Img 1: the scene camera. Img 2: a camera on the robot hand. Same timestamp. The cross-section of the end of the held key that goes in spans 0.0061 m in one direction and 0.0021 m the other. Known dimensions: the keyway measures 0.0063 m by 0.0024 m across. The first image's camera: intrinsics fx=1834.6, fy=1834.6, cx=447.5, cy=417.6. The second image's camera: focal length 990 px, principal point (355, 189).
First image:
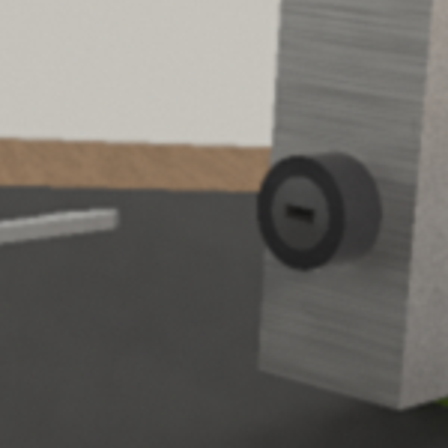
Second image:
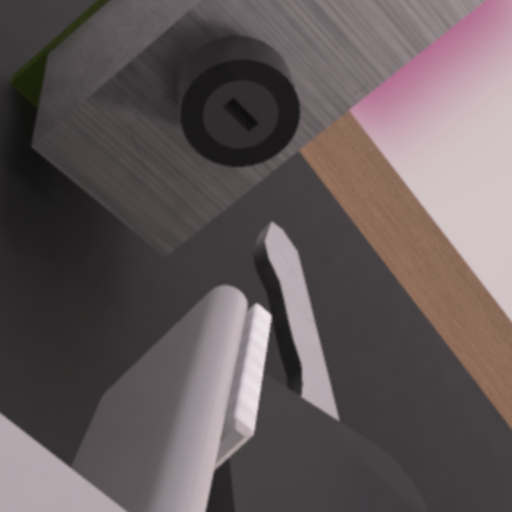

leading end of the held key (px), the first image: (113, 217)
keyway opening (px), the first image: (300, 213)
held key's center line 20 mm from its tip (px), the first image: (9, 230)
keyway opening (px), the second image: (240, 114)
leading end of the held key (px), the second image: (270, 230)
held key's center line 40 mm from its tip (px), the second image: (322, 470)
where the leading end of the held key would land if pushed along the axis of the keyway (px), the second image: (241, 94)
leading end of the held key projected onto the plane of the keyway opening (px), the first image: (288, 195)
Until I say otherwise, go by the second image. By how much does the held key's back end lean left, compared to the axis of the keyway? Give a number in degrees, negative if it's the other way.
0
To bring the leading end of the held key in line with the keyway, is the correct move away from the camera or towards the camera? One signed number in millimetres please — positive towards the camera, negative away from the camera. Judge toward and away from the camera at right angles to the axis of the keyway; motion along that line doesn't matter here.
-3.6
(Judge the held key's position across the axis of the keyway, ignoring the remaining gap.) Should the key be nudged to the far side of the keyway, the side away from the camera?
Yes
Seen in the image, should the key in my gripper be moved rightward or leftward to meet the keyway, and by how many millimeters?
Leftward, 0.8 mm
